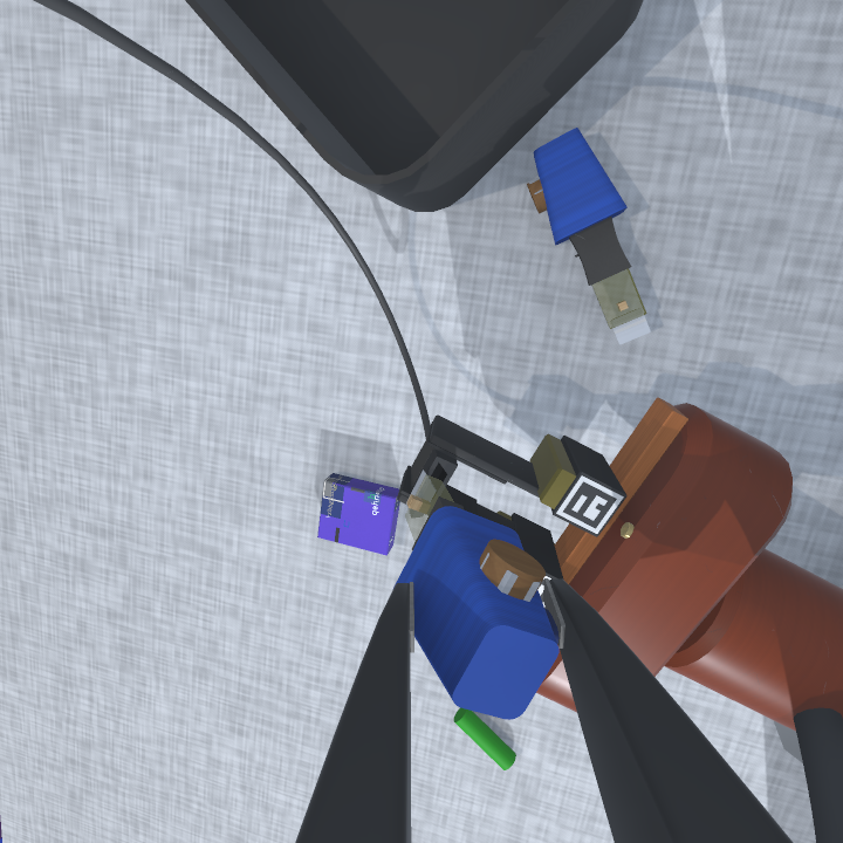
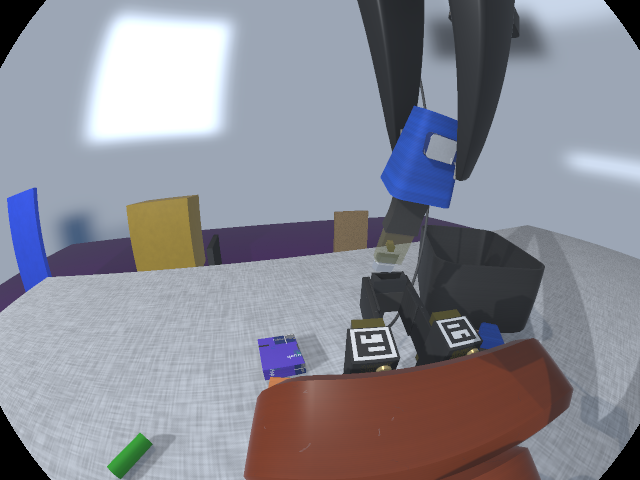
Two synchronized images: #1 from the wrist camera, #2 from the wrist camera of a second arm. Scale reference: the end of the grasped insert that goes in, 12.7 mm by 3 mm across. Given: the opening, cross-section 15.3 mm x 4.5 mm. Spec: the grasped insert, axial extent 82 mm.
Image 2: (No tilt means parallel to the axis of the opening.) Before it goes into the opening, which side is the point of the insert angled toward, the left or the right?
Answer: It's angled toward the left.

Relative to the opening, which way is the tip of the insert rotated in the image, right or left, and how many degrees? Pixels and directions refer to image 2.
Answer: Left, 11 degrees

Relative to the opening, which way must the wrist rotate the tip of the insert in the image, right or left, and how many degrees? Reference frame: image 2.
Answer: Right, 11 degrees

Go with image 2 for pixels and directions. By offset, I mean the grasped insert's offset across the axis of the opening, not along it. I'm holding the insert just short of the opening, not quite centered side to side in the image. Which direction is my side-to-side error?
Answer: Leftward.

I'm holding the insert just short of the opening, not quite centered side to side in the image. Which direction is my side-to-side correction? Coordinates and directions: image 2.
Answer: Rightward.

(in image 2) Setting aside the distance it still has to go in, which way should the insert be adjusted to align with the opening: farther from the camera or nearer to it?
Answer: Nearer

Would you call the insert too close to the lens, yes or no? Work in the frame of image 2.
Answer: No

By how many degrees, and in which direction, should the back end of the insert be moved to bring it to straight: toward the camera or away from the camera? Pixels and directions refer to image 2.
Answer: 3°, away from the camera

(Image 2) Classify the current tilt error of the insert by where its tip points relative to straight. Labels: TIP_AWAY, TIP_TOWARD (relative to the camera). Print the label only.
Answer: TIP_AWAY
